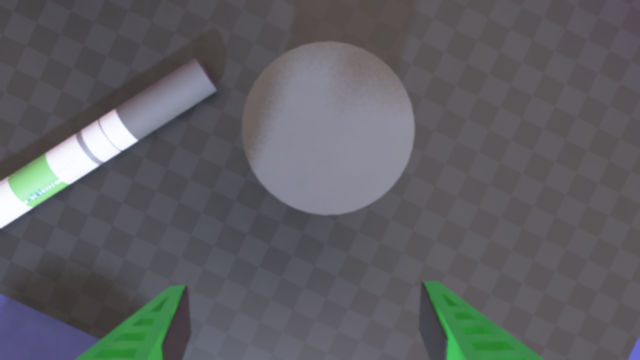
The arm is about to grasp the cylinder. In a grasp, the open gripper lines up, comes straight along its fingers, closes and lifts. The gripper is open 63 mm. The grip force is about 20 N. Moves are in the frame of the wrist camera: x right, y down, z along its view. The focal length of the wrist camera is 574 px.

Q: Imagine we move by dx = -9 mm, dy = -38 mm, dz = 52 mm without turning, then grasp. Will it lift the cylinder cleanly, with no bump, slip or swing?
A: No.

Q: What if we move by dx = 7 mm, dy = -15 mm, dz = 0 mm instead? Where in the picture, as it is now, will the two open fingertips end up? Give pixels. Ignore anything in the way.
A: [216, 255] and [446, 251]

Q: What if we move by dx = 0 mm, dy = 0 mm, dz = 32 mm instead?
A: [211, 287] and [403, 284]

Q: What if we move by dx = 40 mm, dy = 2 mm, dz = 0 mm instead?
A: [336, 318] and [565, 314]

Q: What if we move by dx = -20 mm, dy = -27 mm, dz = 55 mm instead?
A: [169, 201] and [340, 199]
